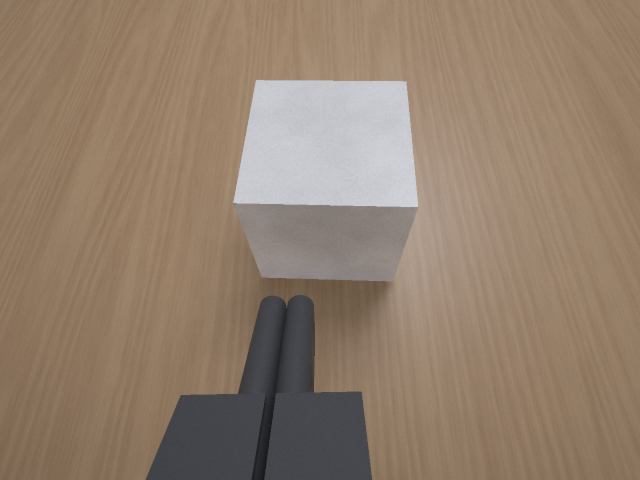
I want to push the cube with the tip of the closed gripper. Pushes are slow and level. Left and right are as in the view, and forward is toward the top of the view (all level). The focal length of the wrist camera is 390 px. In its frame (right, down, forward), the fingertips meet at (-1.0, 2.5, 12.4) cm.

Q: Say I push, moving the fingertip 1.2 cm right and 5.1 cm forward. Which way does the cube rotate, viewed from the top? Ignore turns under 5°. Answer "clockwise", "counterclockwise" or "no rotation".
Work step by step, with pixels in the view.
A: The push goes from (288, 317) to (324, 187).
In the view, it goes mostly up.
The center of mass is at (328, 186). Projected to the push's height, it's at (328, 169).
The push's line passes through the center of mass.
Pushing up, through the center of mass, slides it with almost no turn.
Answer: no rotation
